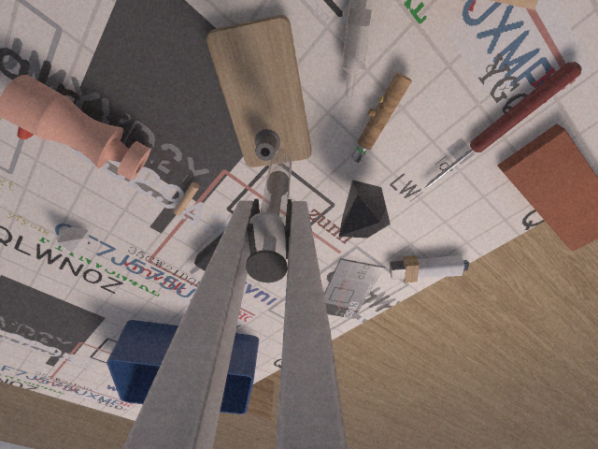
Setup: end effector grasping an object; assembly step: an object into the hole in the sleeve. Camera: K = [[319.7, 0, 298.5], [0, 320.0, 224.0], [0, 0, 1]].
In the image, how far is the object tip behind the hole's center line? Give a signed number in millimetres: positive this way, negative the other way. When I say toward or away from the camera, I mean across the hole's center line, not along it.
-3.7
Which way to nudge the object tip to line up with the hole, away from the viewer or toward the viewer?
Away
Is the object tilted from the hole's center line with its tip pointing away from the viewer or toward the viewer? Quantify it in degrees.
2 degrees away
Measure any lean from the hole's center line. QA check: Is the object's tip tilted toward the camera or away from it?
The tip is tilted 2° away from the camera.
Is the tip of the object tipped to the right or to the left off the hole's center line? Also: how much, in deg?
0 degrees
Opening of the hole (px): (265, 152)
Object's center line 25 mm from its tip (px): (279, 171)
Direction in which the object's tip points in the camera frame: [0.02, -0.60, 0.80]
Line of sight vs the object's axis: 24 degrees
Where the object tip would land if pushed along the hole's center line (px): (282, 149)
